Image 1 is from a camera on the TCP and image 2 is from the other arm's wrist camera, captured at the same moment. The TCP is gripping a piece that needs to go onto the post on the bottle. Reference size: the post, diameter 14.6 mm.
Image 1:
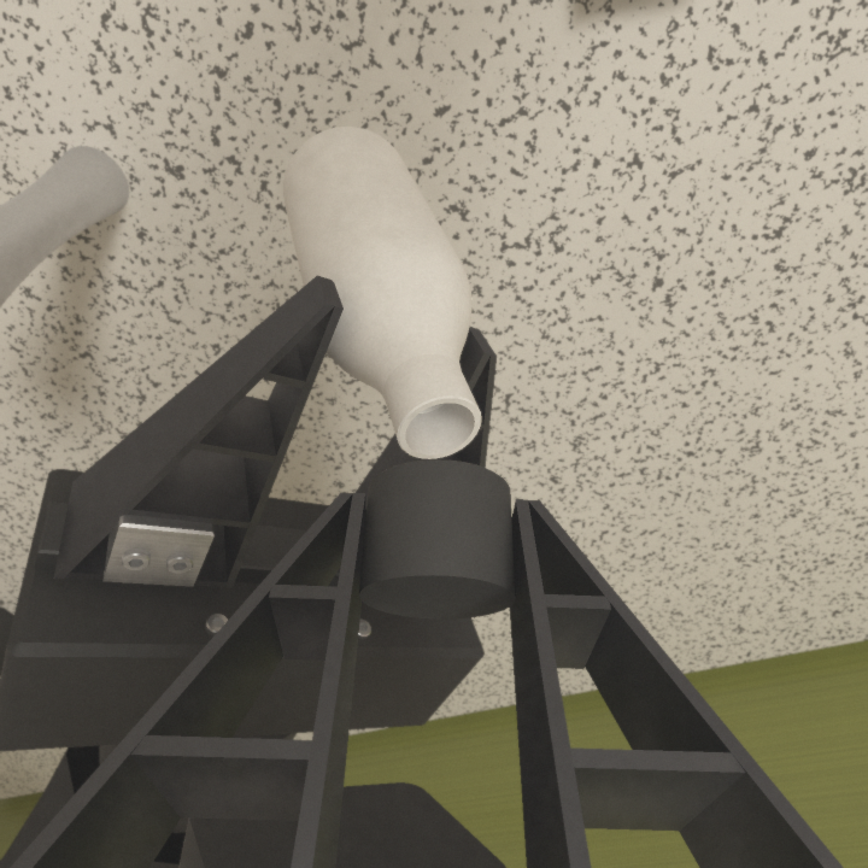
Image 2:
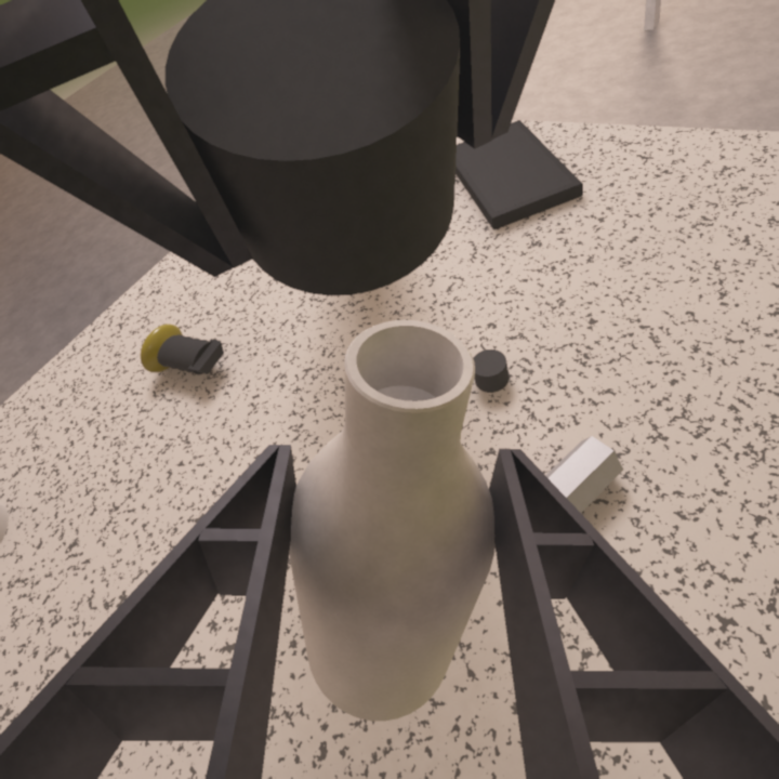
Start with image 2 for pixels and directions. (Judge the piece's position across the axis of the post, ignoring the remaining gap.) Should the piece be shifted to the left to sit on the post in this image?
No

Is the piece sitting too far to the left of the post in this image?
Yes

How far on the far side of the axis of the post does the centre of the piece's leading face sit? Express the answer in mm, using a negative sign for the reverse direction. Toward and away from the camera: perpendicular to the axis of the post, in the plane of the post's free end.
2

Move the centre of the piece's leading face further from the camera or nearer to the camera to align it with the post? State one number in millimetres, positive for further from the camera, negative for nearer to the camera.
-2

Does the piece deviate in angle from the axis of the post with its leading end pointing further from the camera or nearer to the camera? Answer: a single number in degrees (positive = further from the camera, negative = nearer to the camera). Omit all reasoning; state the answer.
20

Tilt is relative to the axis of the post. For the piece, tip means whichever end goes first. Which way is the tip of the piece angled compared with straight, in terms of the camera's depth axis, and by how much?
Away from the camera, 20°

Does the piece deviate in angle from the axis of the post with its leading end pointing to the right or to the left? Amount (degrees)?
right, 7 deg
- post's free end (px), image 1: (440, 430)
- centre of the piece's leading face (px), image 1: (439, 492)
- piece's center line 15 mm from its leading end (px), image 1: (437, 599)
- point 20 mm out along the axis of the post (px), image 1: (478, 526)
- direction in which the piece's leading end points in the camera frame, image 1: [0.02, -0.86, 0.51]
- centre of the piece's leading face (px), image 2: (345, 205)
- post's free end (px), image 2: (410, 360)
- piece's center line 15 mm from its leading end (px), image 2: (310, 47)
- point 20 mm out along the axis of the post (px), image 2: (429, 191)
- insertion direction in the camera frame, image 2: [-0.05, 0.68, 0.73]
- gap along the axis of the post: 17 mm
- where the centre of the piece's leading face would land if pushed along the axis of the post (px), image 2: (346, 342)
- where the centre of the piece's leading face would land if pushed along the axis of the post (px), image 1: (410, 410)
